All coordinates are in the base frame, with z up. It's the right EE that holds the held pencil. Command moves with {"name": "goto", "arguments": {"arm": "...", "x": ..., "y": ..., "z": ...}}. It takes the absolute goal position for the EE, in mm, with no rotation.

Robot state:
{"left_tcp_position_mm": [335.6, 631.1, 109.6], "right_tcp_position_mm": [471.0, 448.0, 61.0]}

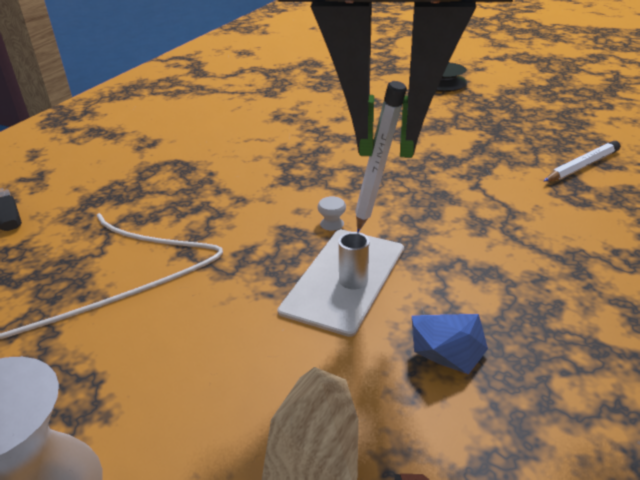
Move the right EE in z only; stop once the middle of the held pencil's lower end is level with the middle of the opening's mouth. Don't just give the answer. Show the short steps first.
Now at [471.0, 448.0, 61.0]
Move by [0.0, 0.0, -0.3]
x: 471.0 + 0.0 = 471.0
y: 448.0 + 0.0 = 448.0
z: 61.0 - 0.3 = 60.7
Final answer: {"name": "goto", "arguments": {"arm": "right", "x": 471.0, "y": 448.0, "z": 60.7}}
